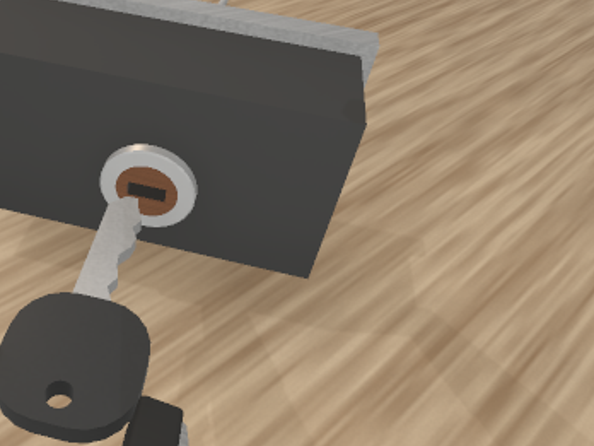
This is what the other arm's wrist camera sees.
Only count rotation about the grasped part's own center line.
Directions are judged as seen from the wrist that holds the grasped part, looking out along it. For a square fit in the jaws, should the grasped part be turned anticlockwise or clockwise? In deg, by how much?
Clockwise, 8°

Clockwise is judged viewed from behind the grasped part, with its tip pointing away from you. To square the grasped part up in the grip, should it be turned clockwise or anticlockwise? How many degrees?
Clockwise, 8°

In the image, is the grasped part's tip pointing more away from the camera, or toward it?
Away

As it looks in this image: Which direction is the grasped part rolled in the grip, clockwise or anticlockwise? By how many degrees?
Anticlockwise, 8°
